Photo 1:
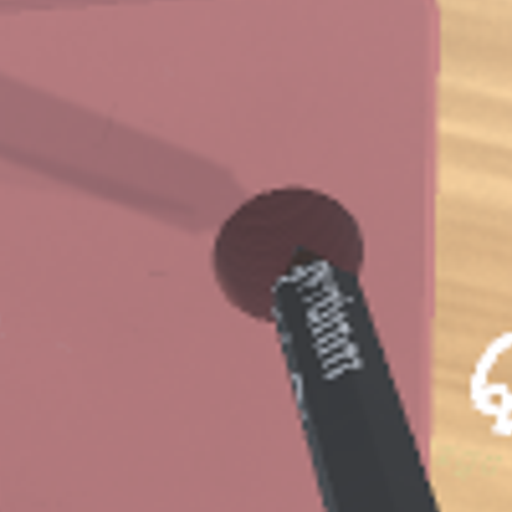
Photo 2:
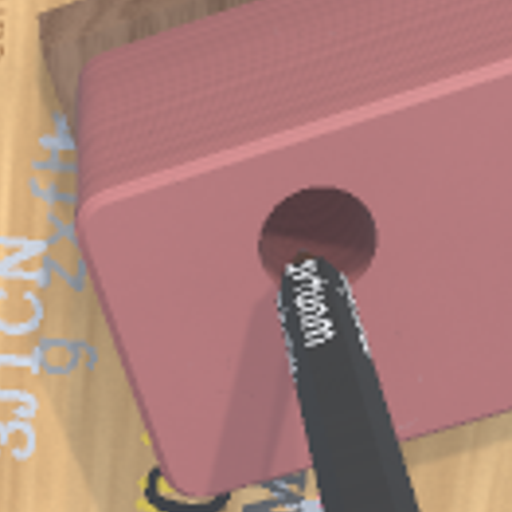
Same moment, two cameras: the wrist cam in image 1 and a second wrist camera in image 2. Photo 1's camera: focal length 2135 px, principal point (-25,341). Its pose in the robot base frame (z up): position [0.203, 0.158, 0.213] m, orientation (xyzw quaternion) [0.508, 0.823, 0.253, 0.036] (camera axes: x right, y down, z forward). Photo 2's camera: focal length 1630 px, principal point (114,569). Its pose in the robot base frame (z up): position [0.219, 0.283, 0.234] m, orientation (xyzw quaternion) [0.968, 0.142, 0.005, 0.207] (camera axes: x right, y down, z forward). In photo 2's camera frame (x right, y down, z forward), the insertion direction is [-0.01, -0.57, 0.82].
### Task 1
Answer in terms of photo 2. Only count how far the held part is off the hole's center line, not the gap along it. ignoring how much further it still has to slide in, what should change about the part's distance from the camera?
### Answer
make it farther
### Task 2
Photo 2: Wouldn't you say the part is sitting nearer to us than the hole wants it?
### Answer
Yes
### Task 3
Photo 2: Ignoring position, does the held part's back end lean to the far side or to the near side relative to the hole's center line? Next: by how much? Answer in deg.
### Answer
Near side, 0.1°
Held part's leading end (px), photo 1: (300,248)
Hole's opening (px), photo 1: (288,256)
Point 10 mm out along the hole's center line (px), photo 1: (303,309)
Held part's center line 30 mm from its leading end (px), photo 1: (355,430)
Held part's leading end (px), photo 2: (301,252)
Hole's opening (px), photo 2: (317,243)
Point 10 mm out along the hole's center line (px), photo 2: (328,282)
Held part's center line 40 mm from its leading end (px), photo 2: (351,438)
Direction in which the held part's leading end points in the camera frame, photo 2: [-0.02, -0.57, 0.82]
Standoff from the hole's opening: 3 mm
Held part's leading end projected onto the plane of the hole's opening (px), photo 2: (299,242)
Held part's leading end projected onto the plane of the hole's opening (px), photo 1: (296,235)
